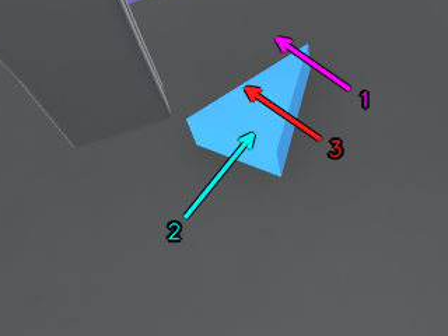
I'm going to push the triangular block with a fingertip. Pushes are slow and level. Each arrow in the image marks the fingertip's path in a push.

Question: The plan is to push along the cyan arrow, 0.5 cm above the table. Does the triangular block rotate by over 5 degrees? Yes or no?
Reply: No
